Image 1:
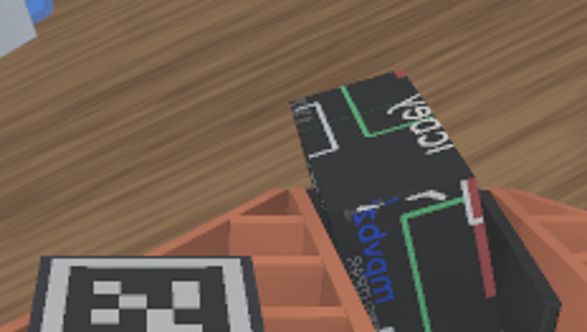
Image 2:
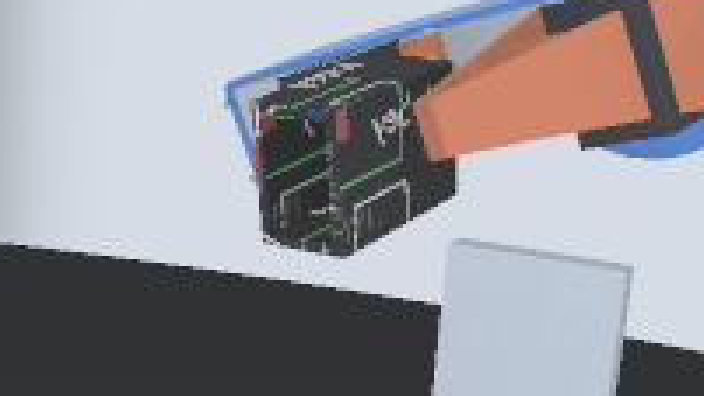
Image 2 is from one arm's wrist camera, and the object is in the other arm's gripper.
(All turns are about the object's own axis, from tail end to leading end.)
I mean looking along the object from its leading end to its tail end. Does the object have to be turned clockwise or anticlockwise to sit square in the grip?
anticlockwise

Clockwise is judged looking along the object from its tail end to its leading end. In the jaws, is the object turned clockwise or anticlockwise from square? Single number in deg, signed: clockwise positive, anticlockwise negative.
-18.2

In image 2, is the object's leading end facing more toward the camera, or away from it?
toward

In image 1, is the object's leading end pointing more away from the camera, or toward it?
away

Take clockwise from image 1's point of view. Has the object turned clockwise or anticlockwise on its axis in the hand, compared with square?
anticlockwise
